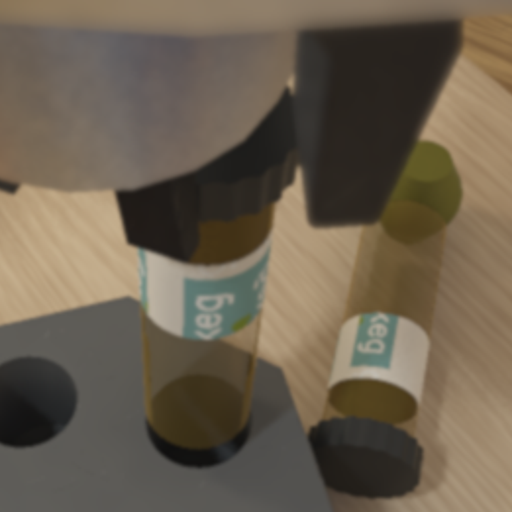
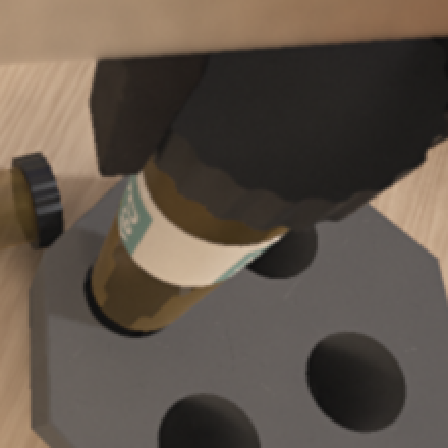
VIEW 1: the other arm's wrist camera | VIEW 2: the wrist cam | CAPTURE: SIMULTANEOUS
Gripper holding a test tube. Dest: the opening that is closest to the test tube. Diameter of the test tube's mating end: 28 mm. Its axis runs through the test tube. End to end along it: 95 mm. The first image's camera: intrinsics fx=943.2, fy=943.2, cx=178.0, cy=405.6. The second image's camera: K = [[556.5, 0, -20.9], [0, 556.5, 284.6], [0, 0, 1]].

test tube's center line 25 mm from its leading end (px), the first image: (199, 348)
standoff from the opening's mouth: 0.83 cm
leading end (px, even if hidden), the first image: (197, 405)
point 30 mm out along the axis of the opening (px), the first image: (196, 363)
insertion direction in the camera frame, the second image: [-0.02, 0.28, 0.96]
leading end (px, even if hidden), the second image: (140, 283)
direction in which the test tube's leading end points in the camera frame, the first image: [-0.01, 0.55, 0.83]
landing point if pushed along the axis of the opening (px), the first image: (197, 419)
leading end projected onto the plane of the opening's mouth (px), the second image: (132, 290)
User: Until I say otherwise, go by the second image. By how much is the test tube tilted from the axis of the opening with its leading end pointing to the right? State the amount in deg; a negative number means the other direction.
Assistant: 5
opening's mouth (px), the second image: (132, 290)
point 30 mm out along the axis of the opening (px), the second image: (166, 257)
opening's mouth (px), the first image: (198, 420)
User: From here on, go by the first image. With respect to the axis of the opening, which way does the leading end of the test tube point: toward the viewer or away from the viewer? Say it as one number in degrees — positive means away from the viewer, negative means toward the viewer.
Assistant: -5
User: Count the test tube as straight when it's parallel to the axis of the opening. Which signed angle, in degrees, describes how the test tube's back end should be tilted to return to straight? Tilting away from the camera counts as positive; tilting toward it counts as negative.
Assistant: -5°
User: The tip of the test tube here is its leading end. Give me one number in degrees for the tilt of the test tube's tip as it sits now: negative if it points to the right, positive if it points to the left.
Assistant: +3°
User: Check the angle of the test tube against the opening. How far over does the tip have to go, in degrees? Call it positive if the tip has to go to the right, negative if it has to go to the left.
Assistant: +3°
